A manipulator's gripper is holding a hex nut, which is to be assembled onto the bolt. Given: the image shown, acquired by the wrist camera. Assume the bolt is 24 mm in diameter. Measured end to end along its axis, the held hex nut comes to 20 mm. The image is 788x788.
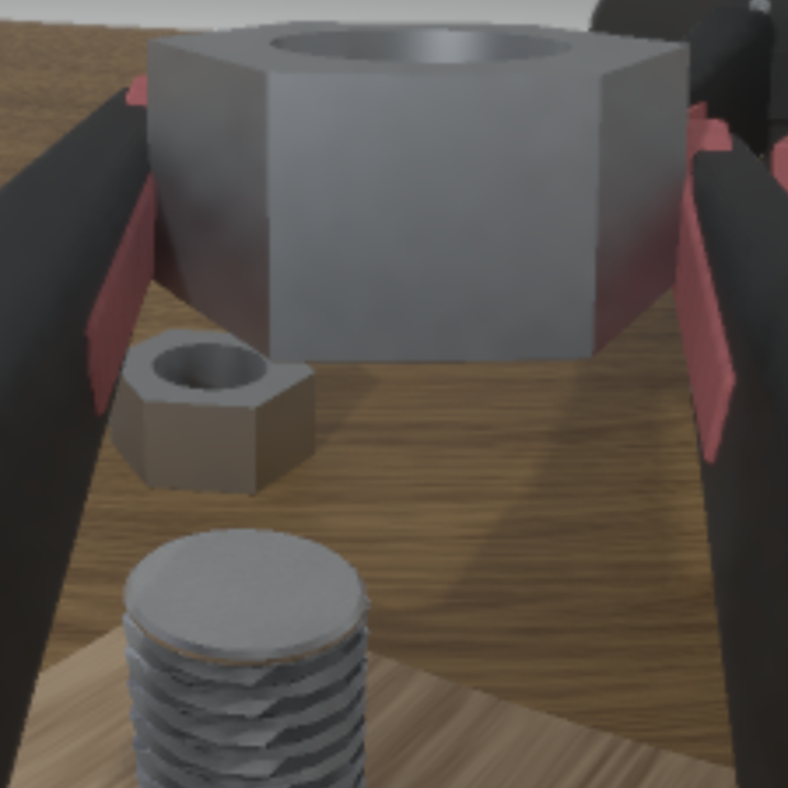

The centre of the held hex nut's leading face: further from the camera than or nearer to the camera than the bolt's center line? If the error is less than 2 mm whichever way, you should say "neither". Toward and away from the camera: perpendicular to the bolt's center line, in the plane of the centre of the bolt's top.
Nearer

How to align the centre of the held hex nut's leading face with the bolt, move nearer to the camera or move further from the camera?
Further

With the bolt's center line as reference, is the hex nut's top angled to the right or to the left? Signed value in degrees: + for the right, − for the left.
-1

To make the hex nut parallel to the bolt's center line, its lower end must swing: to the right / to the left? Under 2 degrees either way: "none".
none

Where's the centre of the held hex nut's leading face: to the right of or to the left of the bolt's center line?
Right
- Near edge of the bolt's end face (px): (238, 650)
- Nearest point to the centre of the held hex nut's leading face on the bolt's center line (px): (242, 258)
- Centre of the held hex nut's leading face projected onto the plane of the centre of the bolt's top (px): (406, 623)
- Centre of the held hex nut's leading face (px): (418, 287)

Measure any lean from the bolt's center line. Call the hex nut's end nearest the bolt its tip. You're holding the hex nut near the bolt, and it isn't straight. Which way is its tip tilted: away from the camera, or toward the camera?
toward

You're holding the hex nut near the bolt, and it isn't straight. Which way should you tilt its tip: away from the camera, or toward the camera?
away
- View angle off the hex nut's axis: 74 degrees
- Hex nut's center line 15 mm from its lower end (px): (420, 110)
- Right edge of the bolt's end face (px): (360, 589)
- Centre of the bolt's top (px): (245, 585)
